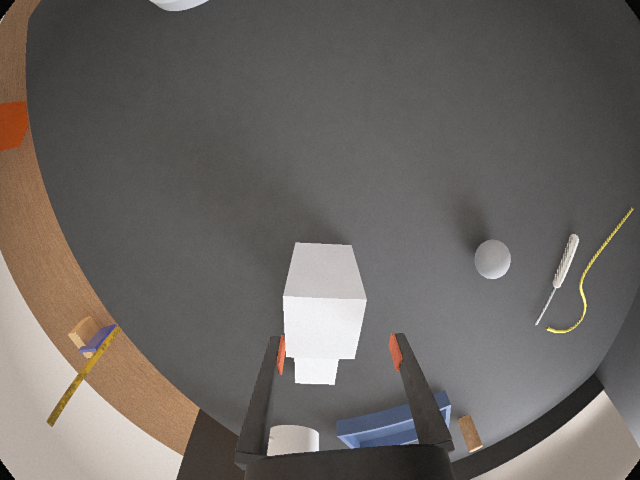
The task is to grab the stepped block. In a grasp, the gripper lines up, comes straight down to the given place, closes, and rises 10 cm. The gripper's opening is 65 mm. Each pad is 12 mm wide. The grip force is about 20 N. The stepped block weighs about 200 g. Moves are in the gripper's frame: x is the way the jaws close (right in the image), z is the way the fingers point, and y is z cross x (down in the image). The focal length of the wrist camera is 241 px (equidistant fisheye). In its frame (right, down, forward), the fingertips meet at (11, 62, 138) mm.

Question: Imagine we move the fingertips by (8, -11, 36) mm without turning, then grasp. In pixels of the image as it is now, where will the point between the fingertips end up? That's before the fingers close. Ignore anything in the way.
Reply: (346, 294)

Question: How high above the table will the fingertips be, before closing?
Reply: 31 mm

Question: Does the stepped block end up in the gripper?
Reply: No.

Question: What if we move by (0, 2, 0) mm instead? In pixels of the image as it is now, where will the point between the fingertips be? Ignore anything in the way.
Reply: (338, 344)

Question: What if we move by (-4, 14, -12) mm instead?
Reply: (331, 370)

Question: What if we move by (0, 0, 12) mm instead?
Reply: (337, 328)

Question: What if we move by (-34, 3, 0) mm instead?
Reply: (283, 344)
